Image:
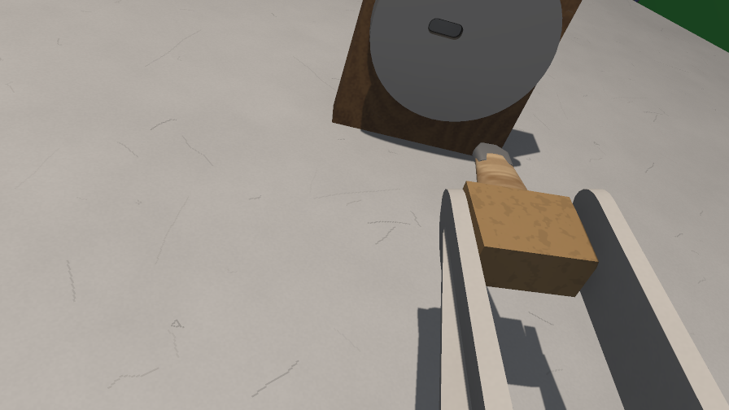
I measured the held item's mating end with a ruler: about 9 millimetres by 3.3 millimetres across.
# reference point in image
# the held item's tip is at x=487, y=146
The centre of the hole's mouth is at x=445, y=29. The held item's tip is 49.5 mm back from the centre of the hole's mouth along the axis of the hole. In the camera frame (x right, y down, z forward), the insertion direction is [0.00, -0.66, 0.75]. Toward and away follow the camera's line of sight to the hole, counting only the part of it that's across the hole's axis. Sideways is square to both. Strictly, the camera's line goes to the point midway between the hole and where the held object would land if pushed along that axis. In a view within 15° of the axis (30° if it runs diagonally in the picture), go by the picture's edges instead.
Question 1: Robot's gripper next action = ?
Roll the held item 3° clockwise, as seen from its rear end. Shift the held item 2.5 mm to the left and 10.6 mm toward the viewer. Then slide it straight in.
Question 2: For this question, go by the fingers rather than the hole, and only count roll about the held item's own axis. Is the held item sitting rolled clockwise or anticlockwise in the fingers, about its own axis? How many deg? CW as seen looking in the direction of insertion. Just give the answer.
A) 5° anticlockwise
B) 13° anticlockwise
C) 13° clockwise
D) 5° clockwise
C
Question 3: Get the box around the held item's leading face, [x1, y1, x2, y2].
[477, 142, 497, 150]
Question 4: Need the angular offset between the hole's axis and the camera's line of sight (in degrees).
25
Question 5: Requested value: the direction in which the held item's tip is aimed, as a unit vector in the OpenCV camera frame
[-0.04, -0.66, 0.75]
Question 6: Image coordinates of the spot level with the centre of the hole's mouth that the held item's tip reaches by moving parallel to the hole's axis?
x=461, y=56
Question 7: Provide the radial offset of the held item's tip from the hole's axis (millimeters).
10.9
